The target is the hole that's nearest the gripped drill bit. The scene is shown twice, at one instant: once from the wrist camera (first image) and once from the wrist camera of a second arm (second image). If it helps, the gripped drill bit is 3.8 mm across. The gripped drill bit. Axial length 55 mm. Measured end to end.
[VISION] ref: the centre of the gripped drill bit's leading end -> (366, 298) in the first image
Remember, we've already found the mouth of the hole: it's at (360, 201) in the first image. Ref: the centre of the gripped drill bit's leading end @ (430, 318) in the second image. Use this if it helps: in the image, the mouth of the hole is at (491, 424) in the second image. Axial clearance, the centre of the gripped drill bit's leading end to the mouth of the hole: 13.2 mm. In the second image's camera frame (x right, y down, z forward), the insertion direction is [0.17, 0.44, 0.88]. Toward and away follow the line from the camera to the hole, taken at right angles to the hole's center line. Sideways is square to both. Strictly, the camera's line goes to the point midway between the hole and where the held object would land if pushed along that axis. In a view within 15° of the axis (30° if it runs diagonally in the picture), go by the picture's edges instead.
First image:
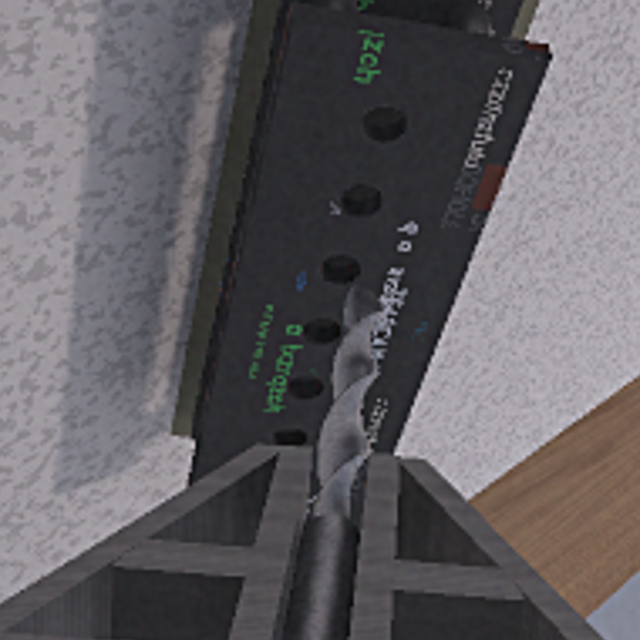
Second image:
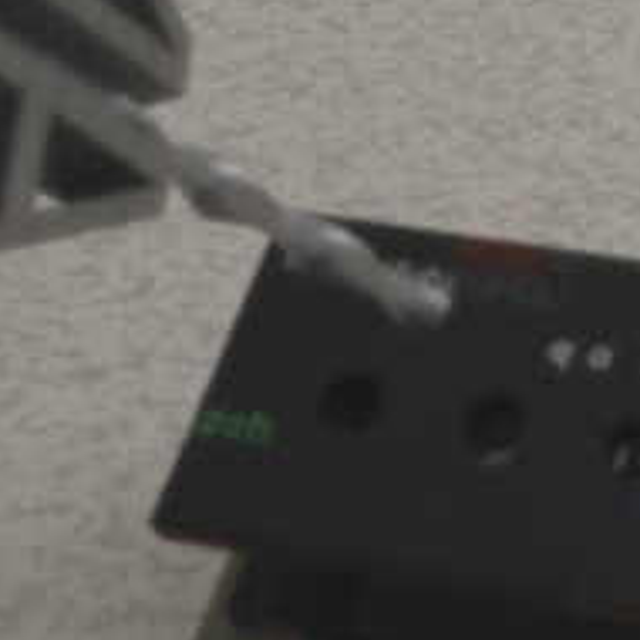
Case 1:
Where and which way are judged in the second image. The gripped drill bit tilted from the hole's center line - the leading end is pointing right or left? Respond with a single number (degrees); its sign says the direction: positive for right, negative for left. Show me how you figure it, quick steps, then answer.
Leading end at (430, 318)
20 mm back along its center line: (214, 187)
If it were straight, that would be at (320, 134)
The difference has a component of 118.2 px left
At about 16.99 px/mm, that's 118.2 / 16.99 = 7.0 mm
Its back end leans asin(7.0 / 20) = 20° that way, so its leading end points right
Final answer: +20
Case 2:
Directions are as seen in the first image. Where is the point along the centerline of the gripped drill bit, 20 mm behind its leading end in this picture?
(346, 433)
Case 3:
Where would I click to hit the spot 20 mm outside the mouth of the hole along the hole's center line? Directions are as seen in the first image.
(369, 356)
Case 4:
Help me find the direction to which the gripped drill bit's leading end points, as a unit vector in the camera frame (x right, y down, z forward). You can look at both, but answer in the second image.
[0.50, 0.29, 0.82]
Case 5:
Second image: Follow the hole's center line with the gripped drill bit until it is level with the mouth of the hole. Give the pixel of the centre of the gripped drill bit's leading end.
(494, 423)
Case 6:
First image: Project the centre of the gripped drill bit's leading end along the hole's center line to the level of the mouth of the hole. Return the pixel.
(361, 203)
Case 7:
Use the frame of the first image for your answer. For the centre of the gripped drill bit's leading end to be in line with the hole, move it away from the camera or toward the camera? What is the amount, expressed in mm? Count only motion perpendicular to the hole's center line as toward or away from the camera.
0.2 mm toward
